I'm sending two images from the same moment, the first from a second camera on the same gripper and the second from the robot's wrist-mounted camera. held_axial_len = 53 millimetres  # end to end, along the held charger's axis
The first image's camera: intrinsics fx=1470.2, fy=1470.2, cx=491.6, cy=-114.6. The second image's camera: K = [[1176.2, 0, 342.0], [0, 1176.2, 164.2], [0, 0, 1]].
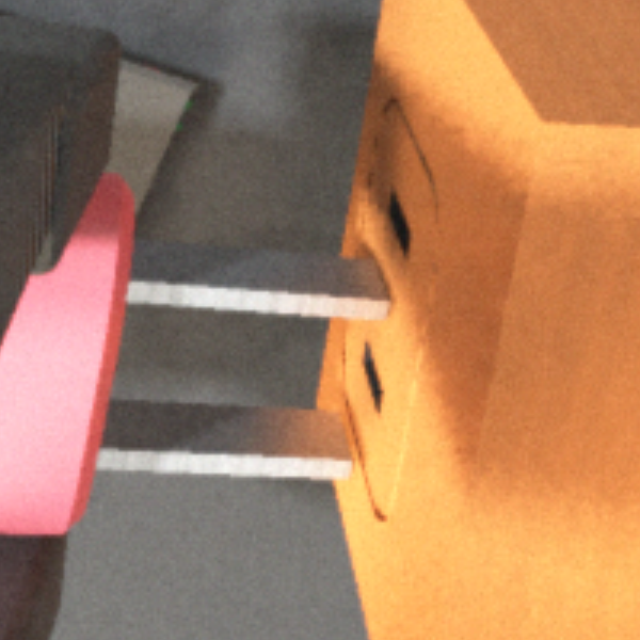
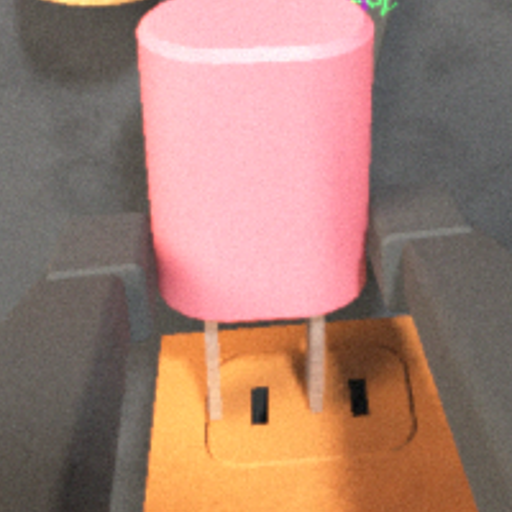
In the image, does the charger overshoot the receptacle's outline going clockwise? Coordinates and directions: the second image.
No.
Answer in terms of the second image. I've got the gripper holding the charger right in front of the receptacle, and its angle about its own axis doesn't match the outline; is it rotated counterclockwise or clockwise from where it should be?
It's rotated 3° counterclockwise from where it should be.
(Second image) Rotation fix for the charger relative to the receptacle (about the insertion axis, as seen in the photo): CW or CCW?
CW
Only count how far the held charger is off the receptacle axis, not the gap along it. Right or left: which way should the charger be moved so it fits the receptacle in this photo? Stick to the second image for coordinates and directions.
right
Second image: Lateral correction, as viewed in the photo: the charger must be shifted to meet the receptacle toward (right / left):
Right
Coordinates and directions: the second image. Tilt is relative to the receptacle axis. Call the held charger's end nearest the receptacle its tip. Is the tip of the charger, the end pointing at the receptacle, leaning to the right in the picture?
No
